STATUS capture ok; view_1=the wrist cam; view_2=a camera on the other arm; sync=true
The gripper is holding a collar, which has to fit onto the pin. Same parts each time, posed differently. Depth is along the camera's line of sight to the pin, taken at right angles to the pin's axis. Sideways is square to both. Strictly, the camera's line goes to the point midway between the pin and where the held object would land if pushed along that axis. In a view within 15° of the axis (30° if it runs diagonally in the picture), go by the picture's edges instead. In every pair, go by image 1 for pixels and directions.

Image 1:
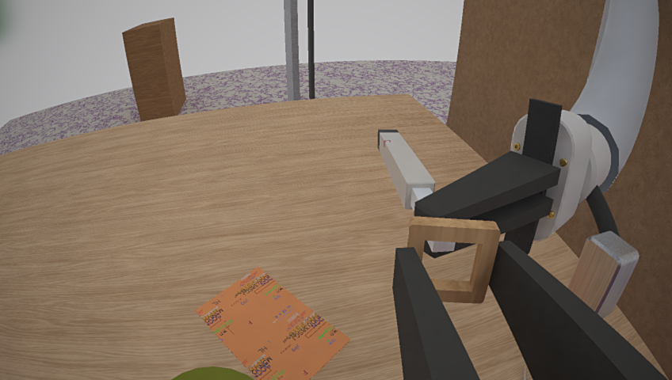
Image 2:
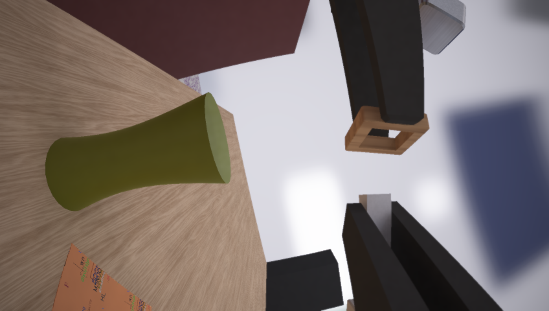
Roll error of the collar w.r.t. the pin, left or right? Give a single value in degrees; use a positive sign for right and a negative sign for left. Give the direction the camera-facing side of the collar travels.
0

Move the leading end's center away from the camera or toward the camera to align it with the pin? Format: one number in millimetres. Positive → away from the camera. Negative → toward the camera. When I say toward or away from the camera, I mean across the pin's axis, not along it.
10

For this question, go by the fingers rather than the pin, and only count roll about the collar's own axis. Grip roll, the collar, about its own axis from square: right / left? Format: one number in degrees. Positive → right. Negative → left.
0

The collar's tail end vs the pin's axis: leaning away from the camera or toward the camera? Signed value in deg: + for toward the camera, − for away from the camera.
10

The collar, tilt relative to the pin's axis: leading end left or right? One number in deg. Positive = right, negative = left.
9
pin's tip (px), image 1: (444, 242)
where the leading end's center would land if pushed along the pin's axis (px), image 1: (431, 224)

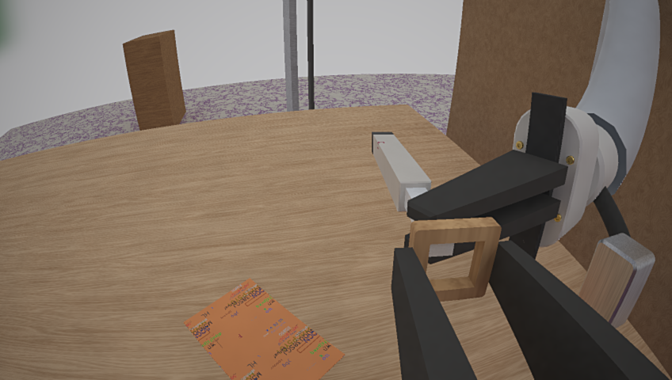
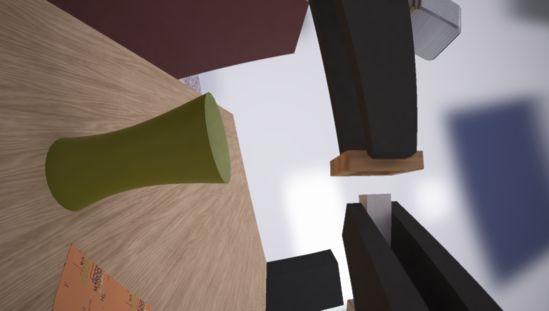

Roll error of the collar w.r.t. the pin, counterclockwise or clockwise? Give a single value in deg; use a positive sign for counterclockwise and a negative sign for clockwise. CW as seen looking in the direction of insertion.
0

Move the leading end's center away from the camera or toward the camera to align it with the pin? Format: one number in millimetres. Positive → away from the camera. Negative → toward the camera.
0

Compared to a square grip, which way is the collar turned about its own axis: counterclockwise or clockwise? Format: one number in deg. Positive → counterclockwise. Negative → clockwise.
0

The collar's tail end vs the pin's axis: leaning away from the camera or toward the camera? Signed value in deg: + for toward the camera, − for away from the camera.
0

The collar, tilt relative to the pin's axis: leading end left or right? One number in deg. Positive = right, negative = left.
0
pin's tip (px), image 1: (441, 244)
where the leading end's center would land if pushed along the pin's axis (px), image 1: (441, 244)

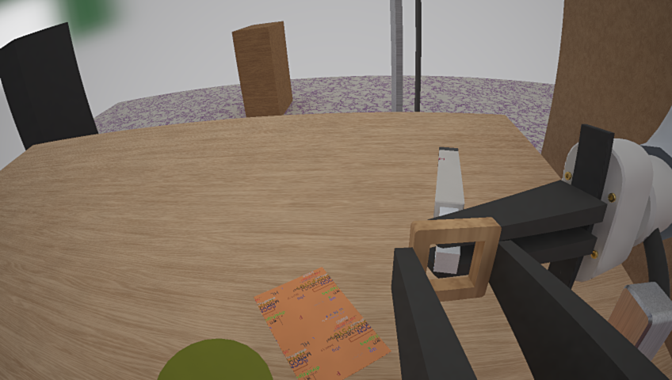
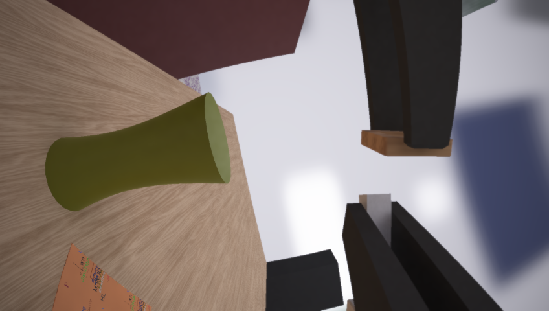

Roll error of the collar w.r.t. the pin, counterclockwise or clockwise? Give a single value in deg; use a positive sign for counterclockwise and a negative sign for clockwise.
-1

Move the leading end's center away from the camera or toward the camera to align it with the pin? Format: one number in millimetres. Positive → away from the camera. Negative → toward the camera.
14

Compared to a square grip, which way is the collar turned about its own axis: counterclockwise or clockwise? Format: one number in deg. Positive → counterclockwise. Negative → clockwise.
0

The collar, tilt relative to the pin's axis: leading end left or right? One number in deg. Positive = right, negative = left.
-19
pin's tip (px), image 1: (446, 263)
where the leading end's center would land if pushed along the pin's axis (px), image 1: (449, 232)

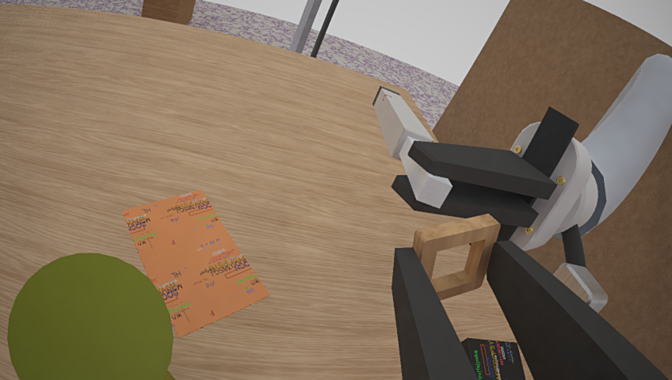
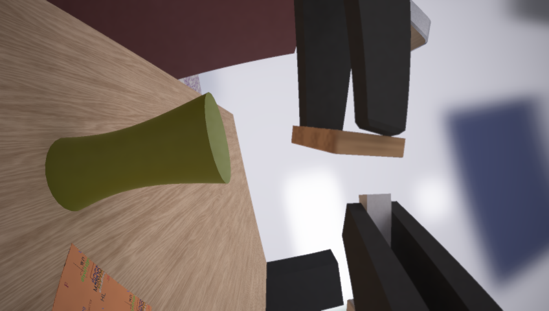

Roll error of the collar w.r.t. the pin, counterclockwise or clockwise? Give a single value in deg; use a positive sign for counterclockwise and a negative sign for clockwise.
22

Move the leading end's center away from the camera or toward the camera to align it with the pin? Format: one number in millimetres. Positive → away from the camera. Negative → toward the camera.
-15

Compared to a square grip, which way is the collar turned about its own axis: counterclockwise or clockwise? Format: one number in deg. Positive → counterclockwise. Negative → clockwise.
0

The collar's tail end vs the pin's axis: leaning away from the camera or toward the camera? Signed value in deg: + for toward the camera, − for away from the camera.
-8

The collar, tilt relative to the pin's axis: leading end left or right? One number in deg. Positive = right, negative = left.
-14
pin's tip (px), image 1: (434, 193)
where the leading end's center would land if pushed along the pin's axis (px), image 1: (437, 230)

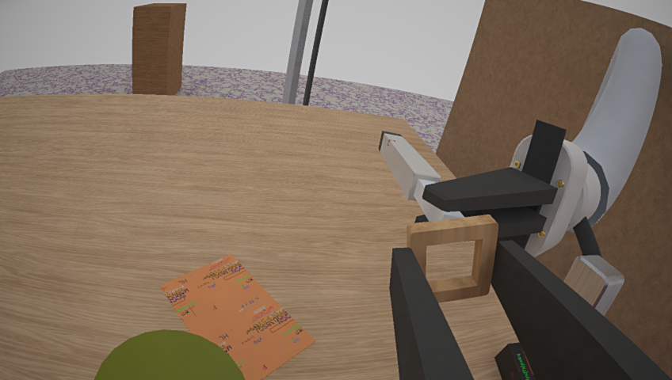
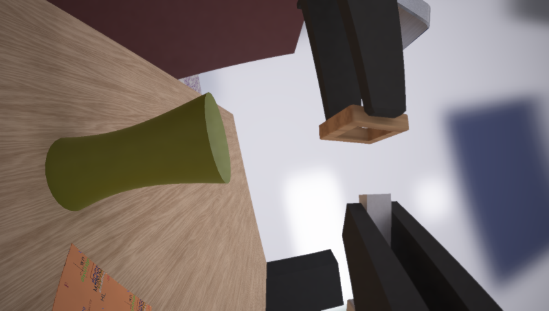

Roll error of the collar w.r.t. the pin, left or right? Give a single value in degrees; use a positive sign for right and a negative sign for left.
-16

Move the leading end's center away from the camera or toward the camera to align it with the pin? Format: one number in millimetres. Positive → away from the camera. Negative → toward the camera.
7

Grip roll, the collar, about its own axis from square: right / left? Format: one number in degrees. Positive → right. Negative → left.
-5

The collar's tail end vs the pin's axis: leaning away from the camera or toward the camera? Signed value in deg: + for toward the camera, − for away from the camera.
2

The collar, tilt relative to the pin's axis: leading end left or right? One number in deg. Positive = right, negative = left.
1
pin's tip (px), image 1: (451, 226)
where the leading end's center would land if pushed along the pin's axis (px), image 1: (429, 223)

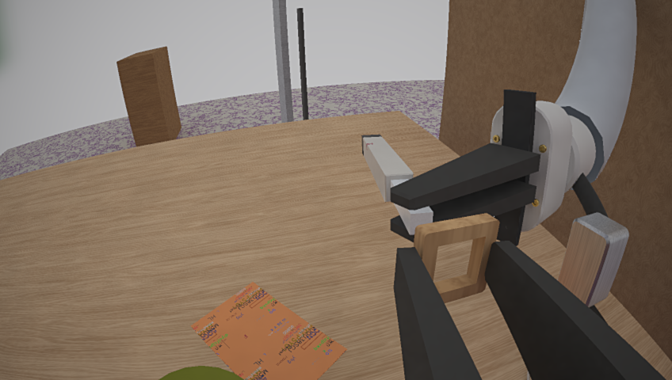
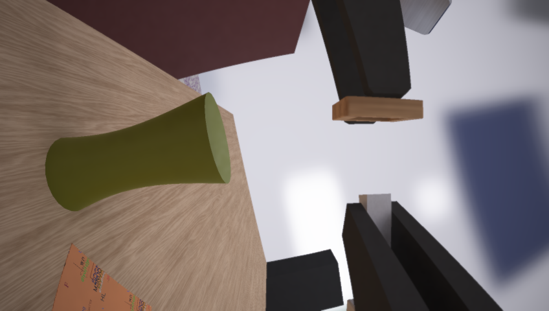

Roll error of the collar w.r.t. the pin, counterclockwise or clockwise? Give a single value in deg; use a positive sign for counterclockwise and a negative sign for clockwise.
-2

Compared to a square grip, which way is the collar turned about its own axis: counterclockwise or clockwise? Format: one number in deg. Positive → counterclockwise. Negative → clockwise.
0

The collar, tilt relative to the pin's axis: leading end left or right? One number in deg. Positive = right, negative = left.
-11
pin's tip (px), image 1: (421, 223)
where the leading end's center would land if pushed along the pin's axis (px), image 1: (426, 221)
